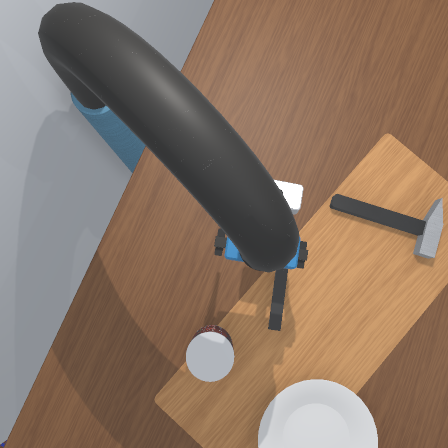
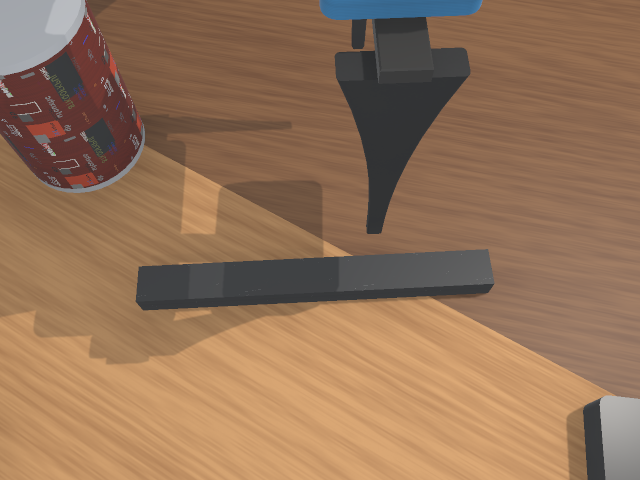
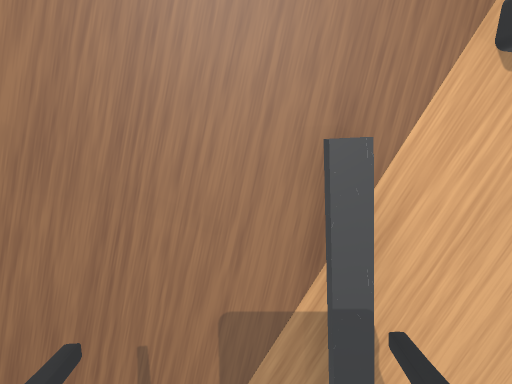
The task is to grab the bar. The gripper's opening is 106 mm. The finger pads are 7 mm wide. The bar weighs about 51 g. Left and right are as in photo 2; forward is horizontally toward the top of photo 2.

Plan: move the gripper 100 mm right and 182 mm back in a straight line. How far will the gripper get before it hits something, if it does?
All the way
